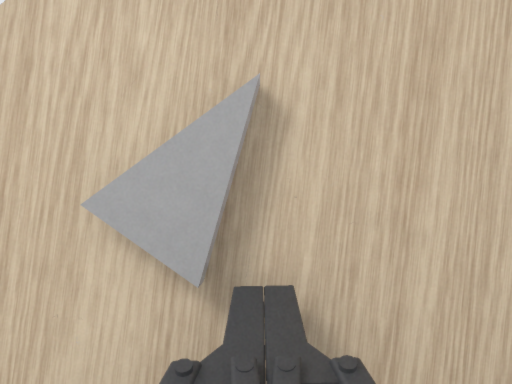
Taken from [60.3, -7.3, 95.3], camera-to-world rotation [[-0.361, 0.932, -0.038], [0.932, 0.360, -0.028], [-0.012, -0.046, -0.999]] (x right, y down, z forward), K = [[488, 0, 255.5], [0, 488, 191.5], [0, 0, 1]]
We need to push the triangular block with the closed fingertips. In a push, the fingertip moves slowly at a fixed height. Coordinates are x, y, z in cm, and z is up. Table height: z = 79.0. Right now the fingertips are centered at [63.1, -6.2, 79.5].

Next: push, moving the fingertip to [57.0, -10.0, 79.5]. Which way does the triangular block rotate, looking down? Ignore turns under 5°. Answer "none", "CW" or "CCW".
CCW

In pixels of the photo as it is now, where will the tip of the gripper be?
[221, 91]

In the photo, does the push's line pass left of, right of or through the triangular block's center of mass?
Right of it

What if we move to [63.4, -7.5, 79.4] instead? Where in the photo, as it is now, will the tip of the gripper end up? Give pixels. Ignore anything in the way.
[221, 302]
